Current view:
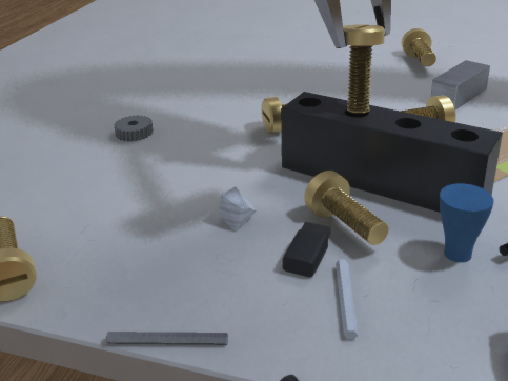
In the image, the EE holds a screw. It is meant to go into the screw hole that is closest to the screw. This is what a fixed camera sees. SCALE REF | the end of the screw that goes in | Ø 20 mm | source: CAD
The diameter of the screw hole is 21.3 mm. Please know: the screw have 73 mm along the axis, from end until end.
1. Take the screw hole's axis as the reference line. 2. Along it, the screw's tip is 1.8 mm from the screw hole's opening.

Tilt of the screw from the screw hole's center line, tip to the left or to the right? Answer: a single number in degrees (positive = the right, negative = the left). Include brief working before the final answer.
Tip at [358, 110]
50 mm back along its center line: [360, 54]
If it were straight, that would be at [361, 56]
The difference has a component of 0.5 px to the left
At about 1.2 px/mm, that's 0.5 / 1.2 = 0.4 mm
Its tail end leans asin(0.4 / 50) = 0° that way
Final answer: 0
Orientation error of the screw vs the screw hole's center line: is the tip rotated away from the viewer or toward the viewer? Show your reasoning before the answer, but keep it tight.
If it were straight, the screw would be seen about 65° from end-on
It's seen about 76° from end-on
Its tail end leans 76 - 65 = 11° away from the viewer, so its tip points toward the viewer
Final answer: Toward
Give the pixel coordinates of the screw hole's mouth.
[356, 112]
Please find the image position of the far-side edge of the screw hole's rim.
[357, 107]
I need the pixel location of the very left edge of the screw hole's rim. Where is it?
[344, 111]
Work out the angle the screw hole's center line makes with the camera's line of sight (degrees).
65
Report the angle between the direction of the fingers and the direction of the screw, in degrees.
14
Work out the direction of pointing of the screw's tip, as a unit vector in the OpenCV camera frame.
[0.02, 0.96, 0.29]
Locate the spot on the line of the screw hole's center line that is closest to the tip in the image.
[356, 110]
